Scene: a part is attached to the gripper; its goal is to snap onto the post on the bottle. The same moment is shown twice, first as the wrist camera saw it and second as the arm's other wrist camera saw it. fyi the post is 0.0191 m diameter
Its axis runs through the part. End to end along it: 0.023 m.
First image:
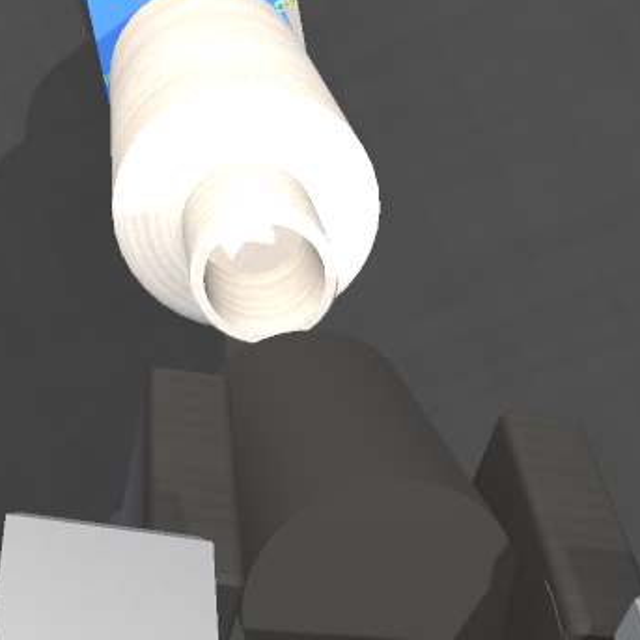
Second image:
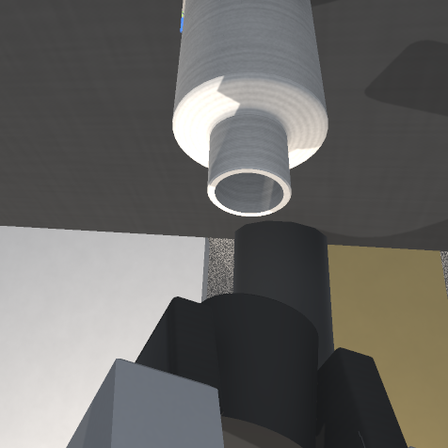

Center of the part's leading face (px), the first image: [299, 430]
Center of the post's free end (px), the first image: [264, 279]
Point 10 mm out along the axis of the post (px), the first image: [275, 319]
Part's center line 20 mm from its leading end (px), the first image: [369, 578]
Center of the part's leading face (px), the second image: [254, 326]
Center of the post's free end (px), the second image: [248, 193]
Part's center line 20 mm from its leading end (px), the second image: [243, 432]
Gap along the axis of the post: 32.1 mm
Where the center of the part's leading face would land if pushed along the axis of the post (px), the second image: [252, 194]
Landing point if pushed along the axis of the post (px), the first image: [257, 279]

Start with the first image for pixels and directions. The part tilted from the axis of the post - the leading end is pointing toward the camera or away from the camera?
Toward

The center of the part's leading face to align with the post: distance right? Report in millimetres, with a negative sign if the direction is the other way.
0.8
